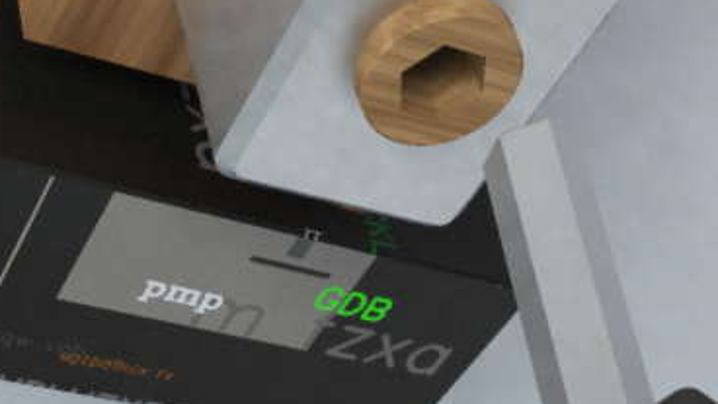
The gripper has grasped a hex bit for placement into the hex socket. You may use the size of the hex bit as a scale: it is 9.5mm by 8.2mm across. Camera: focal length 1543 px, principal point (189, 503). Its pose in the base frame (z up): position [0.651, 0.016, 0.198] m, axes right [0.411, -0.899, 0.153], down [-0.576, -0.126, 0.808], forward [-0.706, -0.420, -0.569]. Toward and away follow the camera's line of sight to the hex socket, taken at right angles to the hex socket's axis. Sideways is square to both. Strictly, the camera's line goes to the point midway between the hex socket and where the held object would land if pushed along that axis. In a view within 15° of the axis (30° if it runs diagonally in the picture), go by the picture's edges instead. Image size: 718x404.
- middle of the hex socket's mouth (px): (442, 84)
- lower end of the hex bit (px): (528, 146)
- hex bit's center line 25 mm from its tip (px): (587, 366)
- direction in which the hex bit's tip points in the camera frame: [-0.12, -0.90, 0.42]
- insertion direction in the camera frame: [-0.15, -0.81, 0.57]
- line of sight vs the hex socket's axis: 43 deg
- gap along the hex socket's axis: 10 mm
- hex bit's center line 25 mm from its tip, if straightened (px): (607, 337)
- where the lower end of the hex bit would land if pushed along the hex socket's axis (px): (500, 77)

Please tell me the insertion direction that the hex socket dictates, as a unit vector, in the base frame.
[0.00, 0.00, -1.00]

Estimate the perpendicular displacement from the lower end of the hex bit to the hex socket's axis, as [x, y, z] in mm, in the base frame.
[-2.6, 5.4, 0.0]

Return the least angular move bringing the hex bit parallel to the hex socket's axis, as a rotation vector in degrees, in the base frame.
[-3, 10, 0]

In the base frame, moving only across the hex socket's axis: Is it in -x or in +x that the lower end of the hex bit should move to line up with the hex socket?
-x

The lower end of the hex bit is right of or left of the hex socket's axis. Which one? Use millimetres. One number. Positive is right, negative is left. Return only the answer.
6

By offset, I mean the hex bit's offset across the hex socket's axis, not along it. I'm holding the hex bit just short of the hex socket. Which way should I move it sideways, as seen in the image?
Left.

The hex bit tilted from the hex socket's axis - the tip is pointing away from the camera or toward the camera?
toward

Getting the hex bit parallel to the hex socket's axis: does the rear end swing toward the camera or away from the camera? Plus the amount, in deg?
toward, 8 deg

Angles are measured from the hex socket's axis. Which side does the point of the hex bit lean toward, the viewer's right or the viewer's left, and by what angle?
The viewer's right, 6°

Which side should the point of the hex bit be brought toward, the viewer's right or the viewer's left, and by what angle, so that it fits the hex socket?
The viewer's left, 6°

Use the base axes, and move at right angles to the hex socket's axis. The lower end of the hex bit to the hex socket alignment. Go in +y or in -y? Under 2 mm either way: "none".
+y

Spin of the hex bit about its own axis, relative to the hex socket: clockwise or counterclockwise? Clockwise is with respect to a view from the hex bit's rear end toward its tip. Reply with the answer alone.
clockwise
